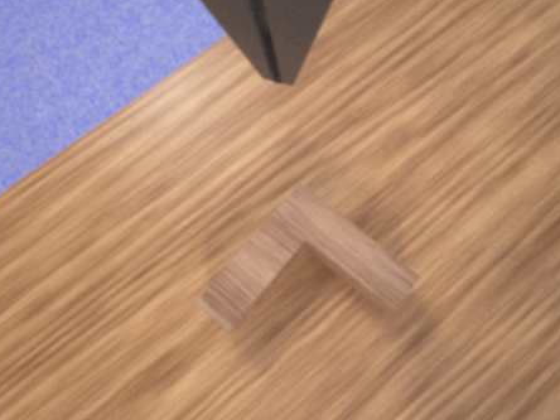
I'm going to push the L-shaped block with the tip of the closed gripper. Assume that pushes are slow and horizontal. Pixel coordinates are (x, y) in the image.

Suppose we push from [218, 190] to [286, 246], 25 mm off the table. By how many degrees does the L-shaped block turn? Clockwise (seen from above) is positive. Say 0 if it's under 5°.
0
